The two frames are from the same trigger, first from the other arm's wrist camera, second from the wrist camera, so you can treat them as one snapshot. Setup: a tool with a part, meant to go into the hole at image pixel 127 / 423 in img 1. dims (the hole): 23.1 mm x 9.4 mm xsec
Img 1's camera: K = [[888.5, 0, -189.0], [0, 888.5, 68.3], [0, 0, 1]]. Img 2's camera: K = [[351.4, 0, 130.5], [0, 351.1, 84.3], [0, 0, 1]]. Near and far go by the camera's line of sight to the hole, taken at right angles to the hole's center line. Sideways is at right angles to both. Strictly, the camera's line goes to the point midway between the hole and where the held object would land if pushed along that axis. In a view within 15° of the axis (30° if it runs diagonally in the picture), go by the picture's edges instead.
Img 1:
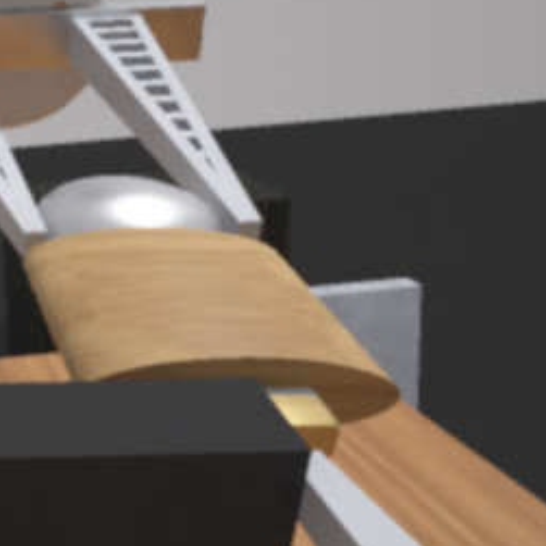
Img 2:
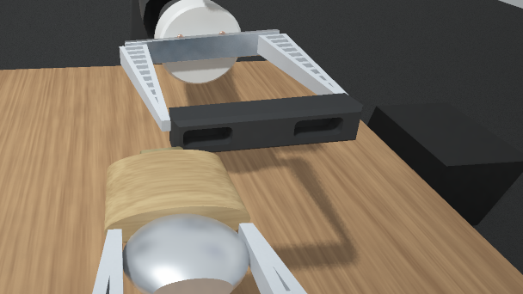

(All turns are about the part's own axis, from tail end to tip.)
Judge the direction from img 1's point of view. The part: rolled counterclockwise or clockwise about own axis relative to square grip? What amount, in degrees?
Clockwise, 4°
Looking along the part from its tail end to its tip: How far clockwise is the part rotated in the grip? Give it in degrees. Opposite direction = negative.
-4
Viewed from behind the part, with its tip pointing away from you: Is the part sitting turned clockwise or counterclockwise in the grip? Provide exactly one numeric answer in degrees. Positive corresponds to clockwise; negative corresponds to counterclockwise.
-4
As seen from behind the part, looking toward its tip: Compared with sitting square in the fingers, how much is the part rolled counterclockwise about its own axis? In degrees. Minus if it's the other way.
4
